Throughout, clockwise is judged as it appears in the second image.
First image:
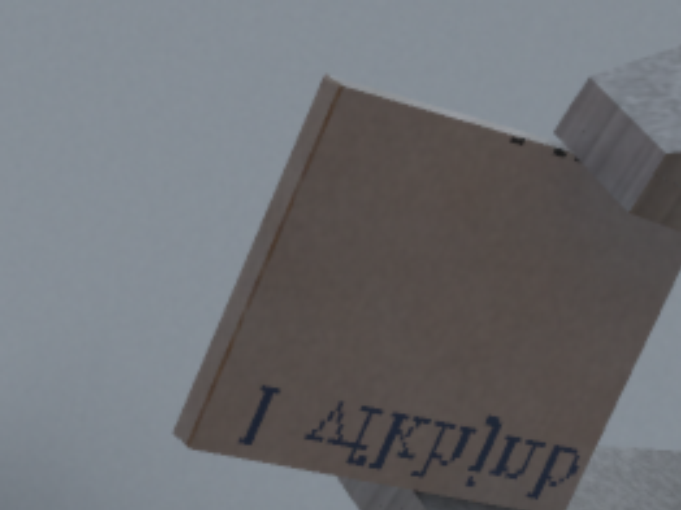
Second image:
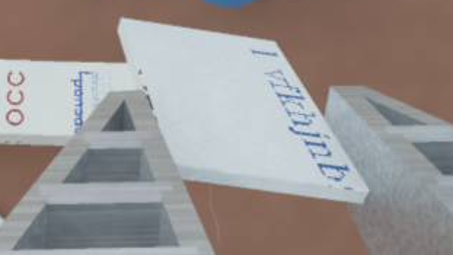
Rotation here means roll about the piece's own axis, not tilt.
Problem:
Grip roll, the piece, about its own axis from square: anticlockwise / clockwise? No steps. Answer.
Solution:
clockwise
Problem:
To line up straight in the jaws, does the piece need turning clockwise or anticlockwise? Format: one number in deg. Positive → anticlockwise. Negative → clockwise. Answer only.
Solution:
11
